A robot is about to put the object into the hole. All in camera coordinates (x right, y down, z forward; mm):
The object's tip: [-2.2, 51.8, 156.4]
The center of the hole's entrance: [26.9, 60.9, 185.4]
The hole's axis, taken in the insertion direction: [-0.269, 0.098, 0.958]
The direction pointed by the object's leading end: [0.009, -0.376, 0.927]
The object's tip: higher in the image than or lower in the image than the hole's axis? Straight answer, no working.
Higher
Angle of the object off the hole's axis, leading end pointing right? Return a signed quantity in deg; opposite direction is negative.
14.3
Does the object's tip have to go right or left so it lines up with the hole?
Right
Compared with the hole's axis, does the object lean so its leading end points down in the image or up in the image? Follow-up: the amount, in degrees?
27.9 degrees up
